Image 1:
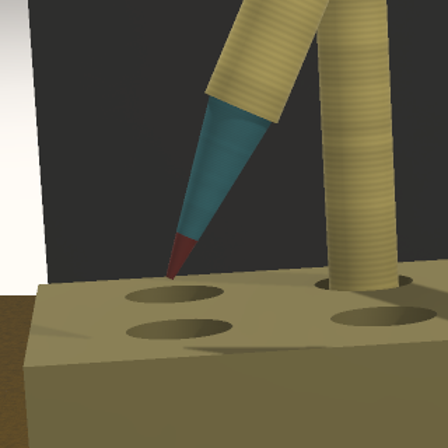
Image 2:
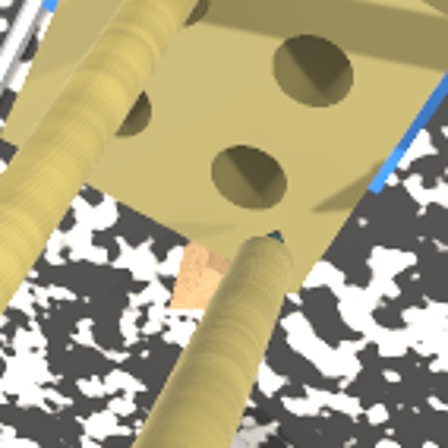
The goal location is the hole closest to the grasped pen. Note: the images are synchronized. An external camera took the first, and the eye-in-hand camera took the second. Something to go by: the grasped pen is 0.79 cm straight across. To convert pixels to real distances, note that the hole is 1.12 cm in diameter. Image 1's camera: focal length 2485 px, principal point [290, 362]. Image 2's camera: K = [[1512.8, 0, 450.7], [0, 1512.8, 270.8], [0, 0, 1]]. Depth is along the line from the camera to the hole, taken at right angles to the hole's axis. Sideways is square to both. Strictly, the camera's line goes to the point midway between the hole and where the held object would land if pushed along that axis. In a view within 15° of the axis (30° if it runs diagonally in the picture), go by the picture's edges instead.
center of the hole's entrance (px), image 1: [179, 329]
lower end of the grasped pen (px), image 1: [169, 278]
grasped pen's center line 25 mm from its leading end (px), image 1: [266, 48]
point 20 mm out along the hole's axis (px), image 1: [167, 137]
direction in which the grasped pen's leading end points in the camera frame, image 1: [-0.39, 0.91, 0.10]
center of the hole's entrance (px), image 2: [248, 178]
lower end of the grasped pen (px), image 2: [277, 232]
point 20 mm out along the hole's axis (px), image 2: [207, 264]
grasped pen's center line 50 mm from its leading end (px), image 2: [231, 337]
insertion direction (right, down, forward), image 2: [0.17, -0.62, 0.77]
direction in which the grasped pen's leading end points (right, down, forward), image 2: [-0.01, -0.25, 0.97]
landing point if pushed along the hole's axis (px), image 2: [289, 205]
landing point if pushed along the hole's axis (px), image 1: [173, 342]
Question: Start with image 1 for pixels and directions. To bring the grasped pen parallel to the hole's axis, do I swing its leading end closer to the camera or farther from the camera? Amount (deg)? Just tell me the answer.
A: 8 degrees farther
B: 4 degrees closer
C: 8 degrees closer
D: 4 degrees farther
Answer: D
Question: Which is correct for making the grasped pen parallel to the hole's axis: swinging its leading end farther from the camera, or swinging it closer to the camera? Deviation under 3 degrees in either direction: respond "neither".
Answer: farther
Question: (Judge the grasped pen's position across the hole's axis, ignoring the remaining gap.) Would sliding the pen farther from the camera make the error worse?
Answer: No
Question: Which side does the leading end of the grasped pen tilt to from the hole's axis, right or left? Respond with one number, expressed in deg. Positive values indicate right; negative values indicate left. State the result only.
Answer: -26
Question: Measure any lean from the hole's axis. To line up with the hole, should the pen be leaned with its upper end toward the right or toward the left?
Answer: Its upper end should be leaned toward the left.
